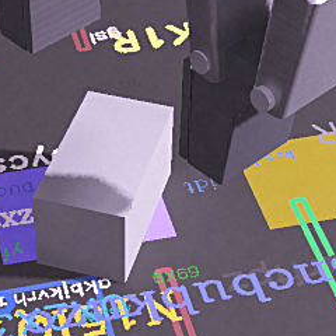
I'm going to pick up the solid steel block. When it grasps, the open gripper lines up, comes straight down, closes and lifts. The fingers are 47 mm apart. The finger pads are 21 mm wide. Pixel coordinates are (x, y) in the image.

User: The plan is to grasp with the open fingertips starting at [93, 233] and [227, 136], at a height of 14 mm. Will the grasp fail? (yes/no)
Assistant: yes
